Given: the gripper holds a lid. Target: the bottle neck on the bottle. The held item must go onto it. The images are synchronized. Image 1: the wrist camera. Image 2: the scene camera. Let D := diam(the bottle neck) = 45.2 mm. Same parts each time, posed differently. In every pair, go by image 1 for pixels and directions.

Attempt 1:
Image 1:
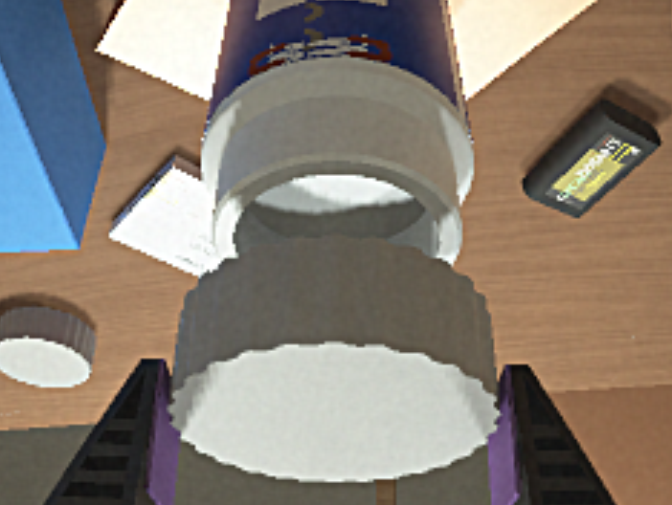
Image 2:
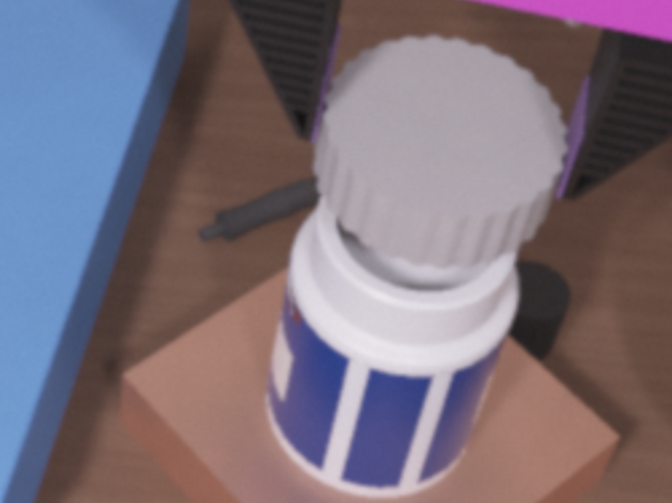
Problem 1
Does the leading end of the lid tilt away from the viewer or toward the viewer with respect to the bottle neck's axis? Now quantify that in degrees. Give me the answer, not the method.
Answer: 0 degrees
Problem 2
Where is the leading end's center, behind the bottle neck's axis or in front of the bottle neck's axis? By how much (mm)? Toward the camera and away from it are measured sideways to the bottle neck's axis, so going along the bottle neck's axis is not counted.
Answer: 0 mm
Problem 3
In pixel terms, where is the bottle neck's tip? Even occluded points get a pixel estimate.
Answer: (336, 245)
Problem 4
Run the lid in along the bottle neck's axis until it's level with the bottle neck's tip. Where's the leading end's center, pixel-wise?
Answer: (336, 245)

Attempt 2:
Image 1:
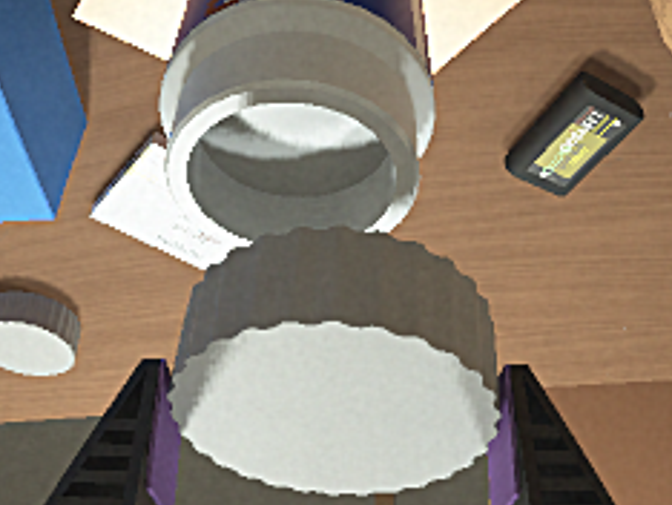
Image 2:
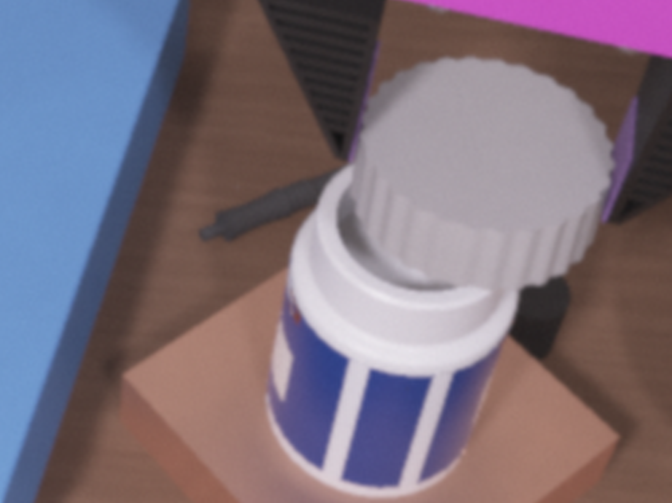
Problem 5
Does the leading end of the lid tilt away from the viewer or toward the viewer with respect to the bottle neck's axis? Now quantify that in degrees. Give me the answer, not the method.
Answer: 4 degrees away
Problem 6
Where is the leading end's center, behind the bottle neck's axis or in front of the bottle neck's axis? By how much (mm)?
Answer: 10 mm behind
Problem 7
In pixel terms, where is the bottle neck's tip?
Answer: (290, 183)
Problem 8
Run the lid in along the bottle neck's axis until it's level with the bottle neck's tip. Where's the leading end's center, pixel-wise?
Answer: (341, 222)

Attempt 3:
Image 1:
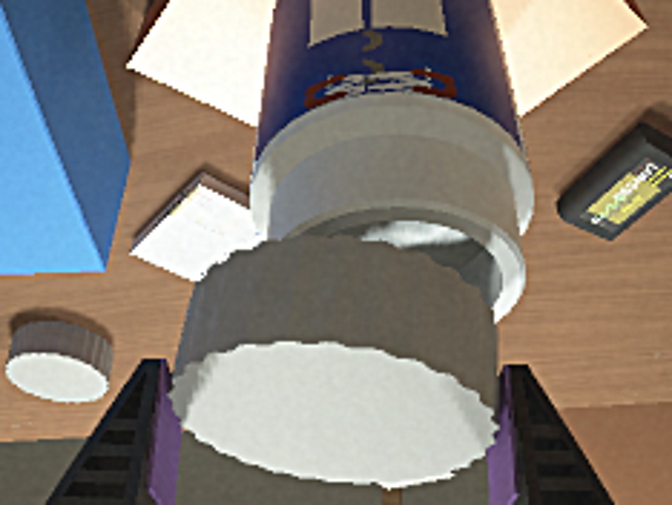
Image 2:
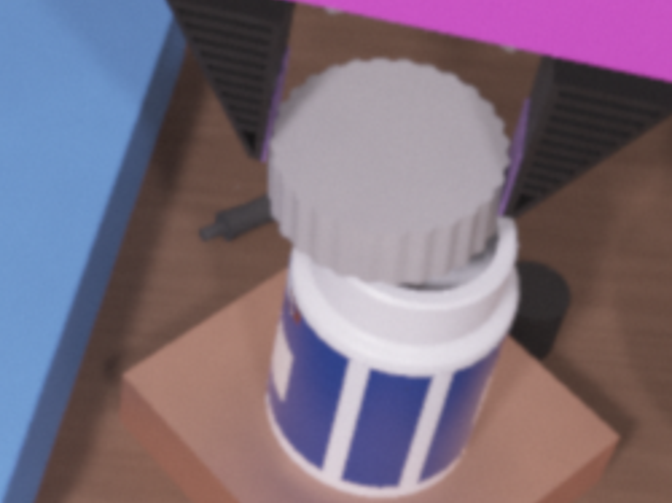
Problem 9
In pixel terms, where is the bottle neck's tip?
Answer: (395, 289)
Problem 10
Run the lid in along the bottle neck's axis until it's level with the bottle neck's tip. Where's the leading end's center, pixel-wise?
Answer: (343, 289)

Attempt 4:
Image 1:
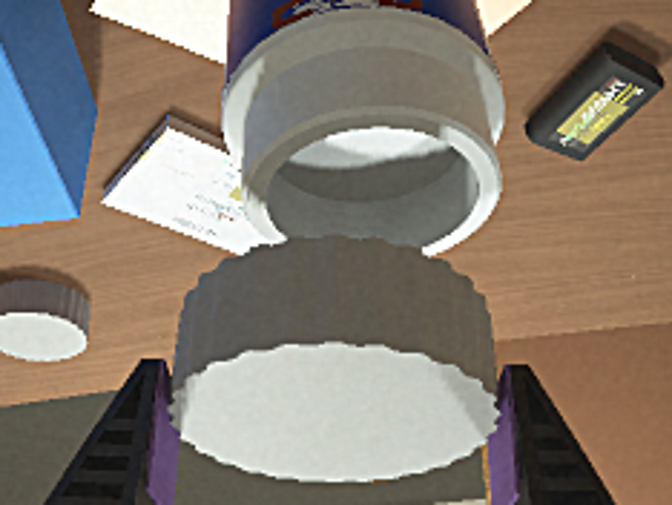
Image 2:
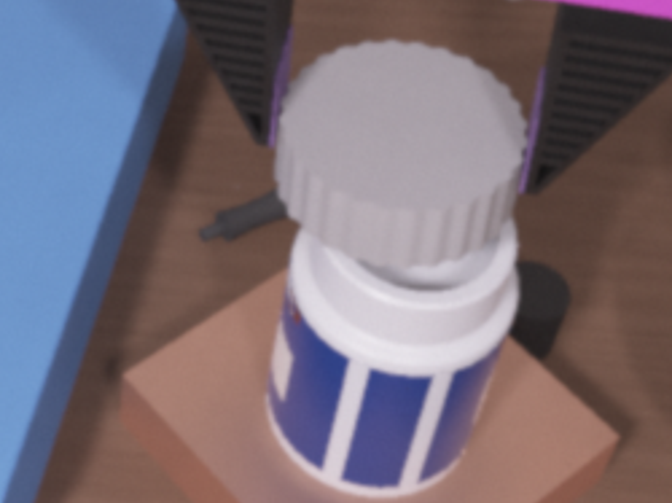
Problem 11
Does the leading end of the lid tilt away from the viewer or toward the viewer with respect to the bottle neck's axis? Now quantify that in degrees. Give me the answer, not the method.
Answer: 4 degrees away
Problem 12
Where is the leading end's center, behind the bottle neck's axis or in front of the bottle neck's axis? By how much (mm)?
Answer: 6 mm behind
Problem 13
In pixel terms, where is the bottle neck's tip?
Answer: (373, 201)
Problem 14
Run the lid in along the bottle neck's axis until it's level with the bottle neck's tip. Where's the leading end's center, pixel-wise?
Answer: (328, 225)

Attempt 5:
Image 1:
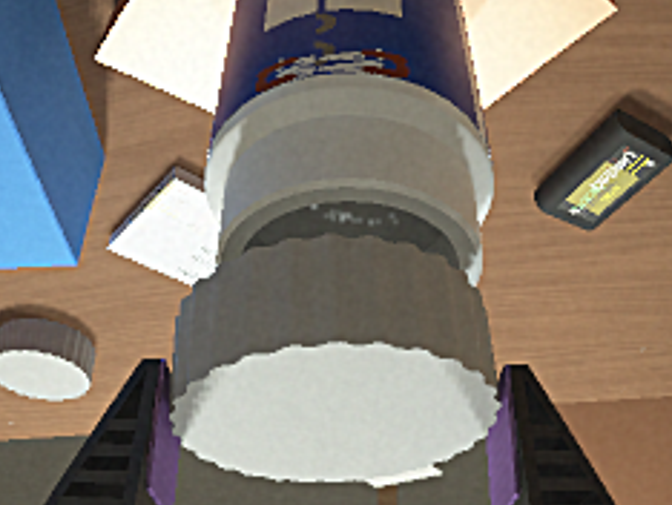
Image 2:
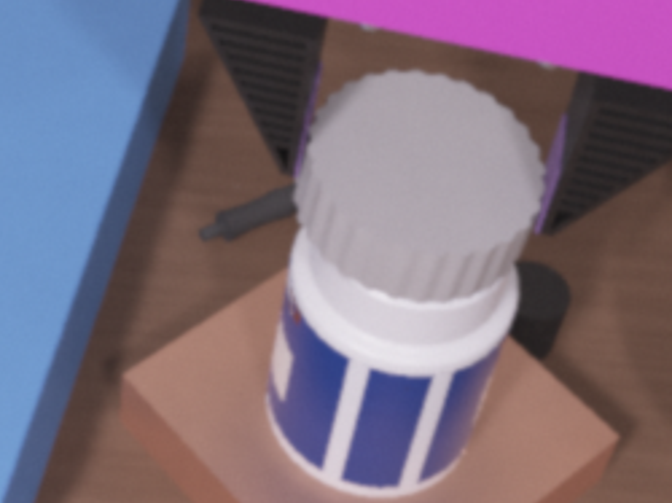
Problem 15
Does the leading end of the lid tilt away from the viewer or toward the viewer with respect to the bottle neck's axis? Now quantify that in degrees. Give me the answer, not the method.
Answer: 0 degrees
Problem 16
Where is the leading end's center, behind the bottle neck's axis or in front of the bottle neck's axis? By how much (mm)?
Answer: 3 mm behind
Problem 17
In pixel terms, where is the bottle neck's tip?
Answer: (349, 273)
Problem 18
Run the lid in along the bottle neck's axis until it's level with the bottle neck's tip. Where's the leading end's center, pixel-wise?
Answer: (332, 285)

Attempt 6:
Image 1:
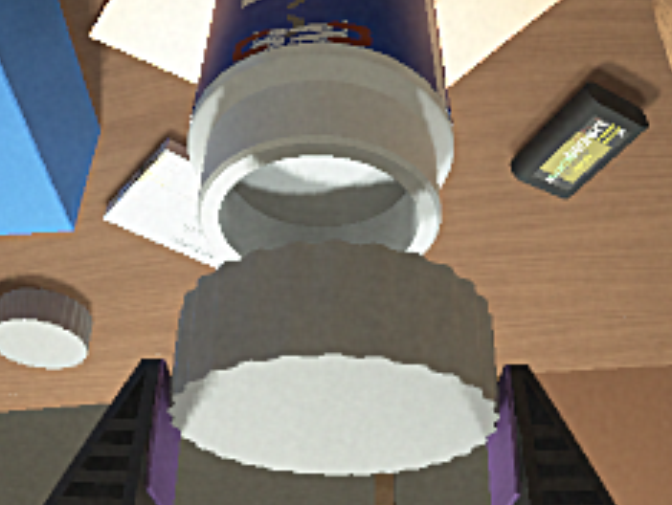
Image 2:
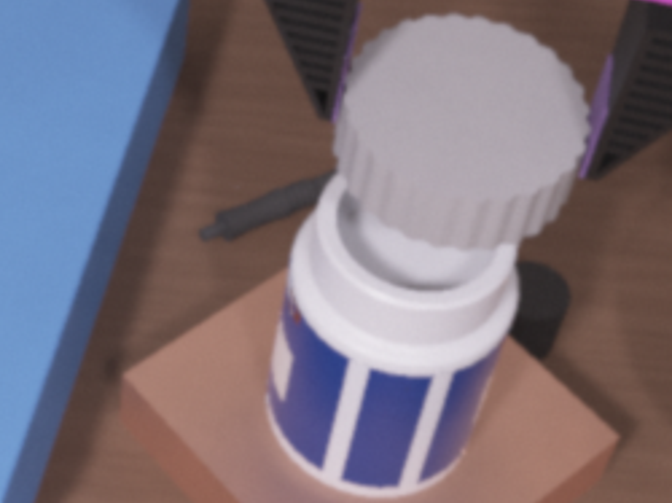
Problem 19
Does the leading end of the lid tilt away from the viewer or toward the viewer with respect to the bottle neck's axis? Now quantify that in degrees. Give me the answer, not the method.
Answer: 2 degrees toward
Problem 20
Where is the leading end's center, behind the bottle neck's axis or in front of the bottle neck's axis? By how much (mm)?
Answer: 2 mm in front
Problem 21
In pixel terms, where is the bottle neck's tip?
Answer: (318, 224)
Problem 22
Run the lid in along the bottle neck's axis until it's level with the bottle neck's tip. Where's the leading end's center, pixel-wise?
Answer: (337, 217)
